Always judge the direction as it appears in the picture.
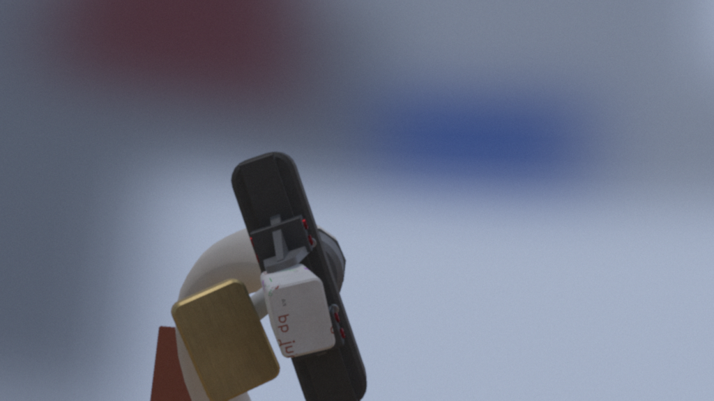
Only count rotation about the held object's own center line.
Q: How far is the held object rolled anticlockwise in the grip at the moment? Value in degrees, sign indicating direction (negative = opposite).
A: -6

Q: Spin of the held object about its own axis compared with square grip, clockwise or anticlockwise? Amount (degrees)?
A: Clockwise, 6°
